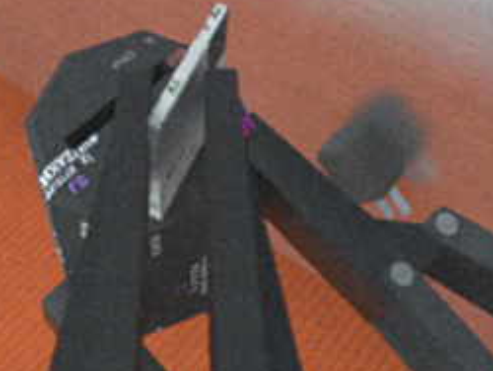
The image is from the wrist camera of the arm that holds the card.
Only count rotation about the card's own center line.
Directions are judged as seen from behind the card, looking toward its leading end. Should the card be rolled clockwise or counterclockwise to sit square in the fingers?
Counterclockwise
